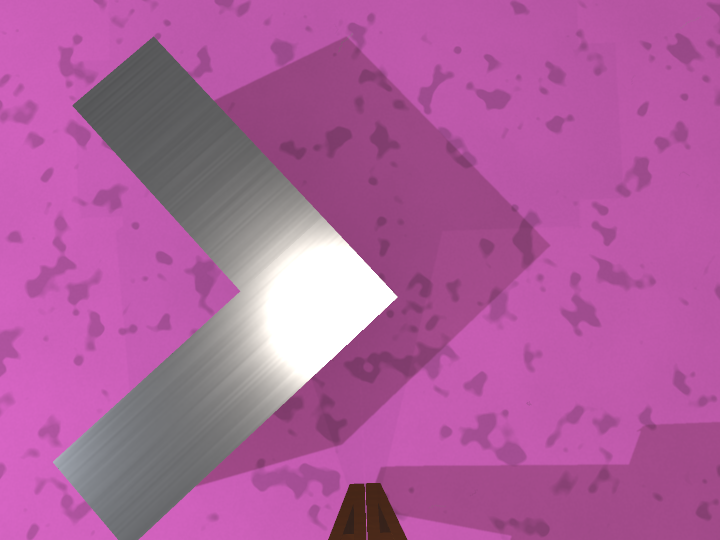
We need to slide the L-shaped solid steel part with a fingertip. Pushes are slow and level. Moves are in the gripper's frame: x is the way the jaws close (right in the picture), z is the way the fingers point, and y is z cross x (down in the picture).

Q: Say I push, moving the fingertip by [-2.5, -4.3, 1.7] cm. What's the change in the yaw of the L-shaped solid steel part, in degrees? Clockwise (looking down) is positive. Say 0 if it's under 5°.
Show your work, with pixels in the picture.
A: The push goes from [365, 500] to [262, 320].
In the picture, it goes mostly up.
The center of mass is at [235, 288]. Projected to the push's height, it's at [246, 290].
The push's line passes through the center of mass.
Pushing up, through the center of mass, slides it with almost no turn.
Answer: 0
